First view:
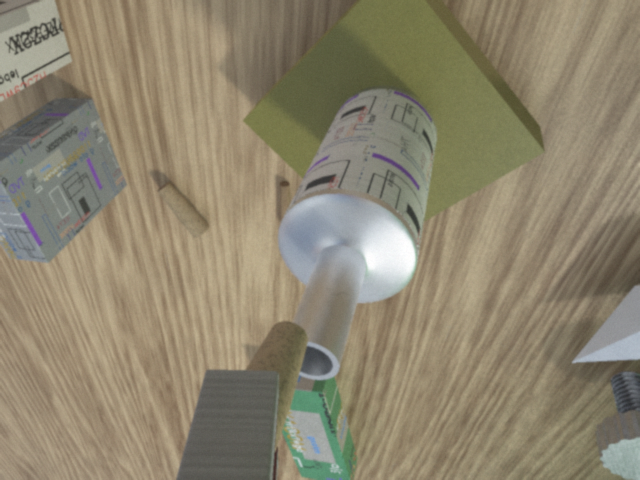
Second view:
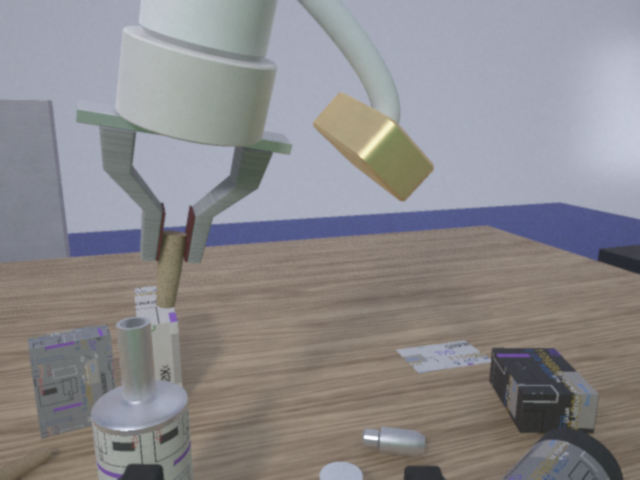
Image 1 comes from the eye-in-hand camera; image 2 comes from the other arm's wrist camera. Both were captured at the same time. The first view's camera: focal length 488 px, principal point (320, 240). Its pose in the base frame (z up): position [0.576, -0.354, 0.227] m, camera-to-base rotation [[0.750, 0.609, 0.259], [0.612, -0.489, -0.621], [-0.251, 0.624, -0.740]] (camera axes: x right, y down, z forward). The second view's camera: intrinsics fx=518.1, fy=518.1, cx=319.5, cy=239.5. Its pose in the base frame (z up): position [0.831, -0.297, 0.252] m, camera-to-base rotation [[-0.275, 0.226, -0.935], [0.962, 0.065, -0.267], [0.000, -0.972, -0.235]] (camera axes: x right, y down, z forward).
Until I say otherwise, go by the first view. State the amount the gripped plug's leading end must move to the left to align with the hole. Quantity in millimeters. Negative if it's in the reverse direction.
-6.8
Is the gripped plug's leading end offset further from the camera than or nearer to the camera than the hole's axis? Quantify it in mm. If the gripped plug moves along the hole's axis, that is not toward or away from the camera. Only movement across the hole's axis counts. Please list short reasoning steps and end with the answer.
The first view: tip at (289, 336), hole at (309, 361)
The second view: tip at (165, 305), hole at (133, 322)
Let g be the gap along the axis, d the offset away from the first view's camera, and s the offset to the right in the first view
s ≈ -6.8 mm
In the first view it looks -3.8 mm out along the axis: 0.83 g + 0.56 d + 0.02 s = -3.8
In the second view it looks 16.0 mm across the axis (right is positive): -0.98 d - 0.19 s = 16.0
Solving: g = 5.7 mm, d = -15.0 mm
Final answer: 15.0 mm nearer
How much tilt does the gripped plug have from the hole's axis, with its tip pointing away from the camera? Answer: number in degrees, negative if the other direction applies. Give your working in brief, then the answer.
If it were straight, the gripped plug would be seen about 54° from end-on
It's seen about 44° from end-on
Its rear end leans 54 - 44 = 10° nearer to the camera, so its tip points further from the camera
Final answer: 10
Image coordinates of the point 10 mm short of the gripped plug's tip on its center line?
(276, 366)
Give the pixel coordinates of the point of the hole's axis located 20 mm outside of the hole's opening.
(286, 430)
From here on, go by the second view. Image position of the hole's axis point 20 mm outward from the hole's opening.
(129, 284)
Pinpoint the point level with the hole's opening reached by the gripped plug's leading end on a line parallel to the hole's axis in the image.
(166, 315)
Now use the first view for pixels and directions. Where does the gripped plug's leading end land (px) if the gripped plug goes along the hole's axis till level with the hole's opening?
(296, 318)
